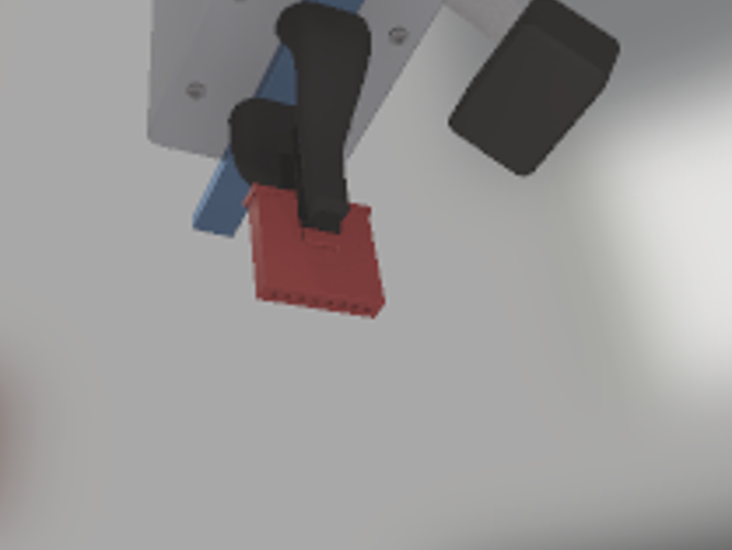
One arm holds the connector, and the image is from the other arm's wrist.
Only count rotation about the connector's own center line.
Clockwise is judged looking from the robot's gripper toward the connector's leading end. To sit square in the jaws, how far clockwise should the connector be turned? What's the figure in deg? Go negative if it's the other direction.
-0.4
